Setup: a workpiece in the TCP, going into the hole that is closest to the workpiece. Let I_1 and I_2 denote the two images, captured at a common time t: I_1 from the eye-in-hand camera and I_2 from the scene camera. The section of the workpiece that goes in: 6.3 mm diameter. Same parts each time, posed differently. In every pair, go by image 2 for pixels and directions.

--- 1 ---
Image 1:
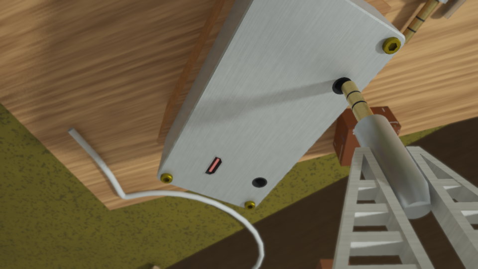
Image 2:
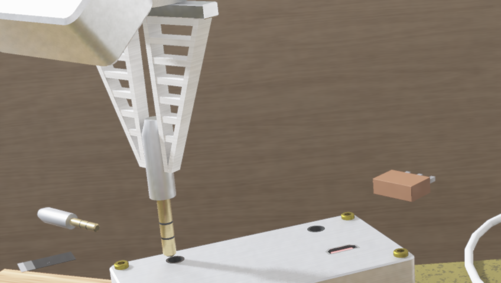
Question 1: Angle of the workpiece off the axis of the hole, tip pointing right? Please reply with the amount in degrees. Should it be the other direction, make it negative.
0
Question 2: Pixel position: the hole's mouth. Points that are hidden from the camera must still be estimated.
(175, 259)
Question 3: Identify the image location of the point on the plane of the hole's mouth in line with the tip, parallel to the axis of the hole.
(170, 260)
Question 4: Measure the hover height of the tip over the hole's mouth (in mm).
2.7 mm

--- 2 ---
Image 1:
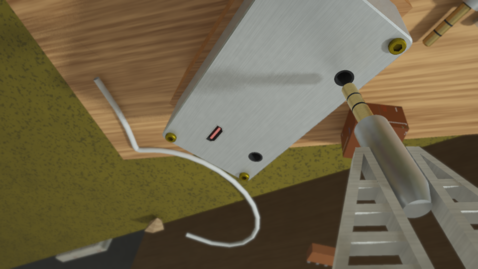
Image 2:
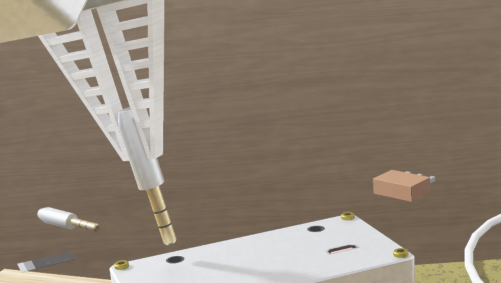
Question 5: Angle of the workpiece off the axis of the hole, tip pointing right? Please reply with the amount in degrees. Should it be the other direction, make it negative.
+11
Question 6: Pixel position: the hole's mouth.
(175, 259)
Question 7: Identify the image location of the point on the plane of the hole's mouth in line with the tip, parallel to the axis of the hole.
(172, 259)
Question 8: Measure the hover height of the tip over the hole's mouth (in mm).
8.9 mm

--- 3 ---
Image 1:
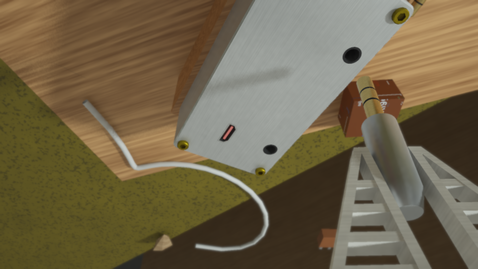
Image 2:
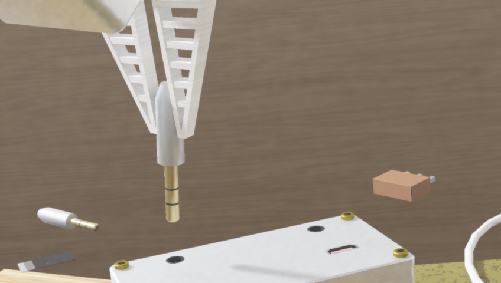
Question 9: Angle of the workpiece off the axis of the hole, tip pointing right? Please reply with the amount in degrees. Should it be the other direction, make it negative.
-4
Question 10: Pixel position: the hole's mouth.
(175, 259)
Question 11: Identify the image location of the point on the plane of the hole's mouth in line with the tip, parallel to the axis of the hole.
(177, 258)
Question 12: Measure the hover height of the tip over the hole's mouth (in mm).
19.7 mm

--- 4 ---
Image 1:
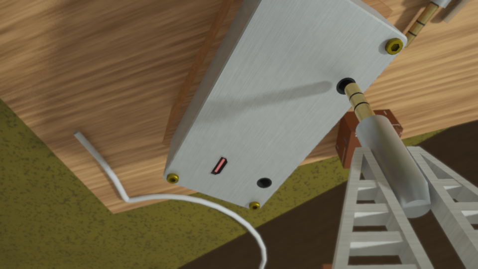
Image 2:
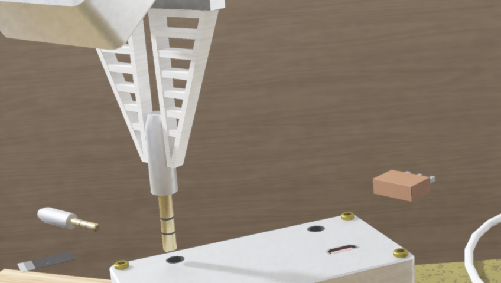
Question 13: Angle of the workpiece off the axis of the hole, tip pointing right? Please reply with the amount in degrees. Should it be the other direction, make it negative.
-1
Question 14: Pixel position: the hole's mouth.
(175, 259)
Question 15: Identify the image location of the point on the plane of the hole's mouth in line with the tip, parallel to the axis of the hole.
(171, 261)
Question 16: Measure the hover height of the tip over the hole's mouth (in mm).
5.7 mm

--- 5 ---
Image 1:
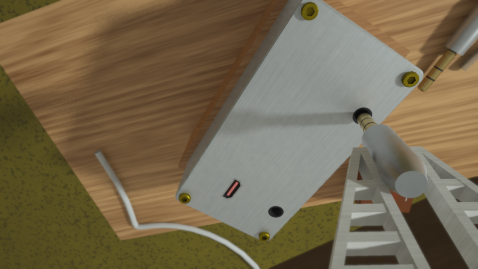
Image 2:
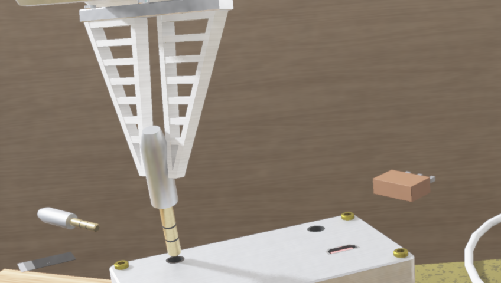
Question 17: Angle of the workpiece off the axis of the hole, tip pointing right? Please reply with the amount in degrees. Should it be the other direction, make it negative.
+4
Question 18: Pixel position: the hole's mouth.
(175, 259)
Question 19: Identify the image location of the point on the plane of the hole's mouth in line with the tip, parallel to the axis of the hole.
(175, 259)
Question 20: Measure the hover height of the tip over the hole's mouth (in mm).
2.9 mm

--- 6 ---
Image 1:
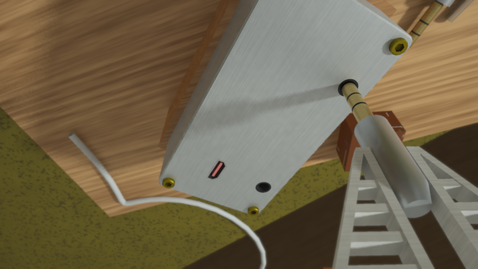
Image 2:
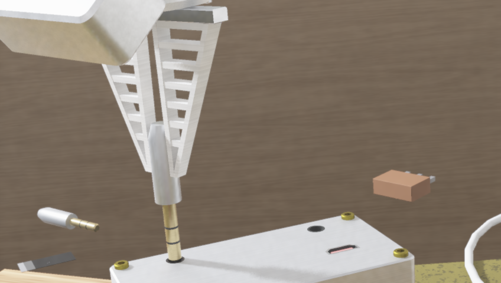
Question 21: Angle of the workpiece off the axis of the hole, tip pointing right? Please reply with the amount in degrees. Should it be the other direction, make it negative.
0
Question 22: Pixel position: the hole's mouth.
(175, 259)
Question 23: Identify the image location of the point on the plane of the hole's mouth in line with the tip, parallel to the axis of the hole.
(175, 259)
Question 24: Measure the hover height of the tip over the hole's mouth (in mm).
0.2 mm
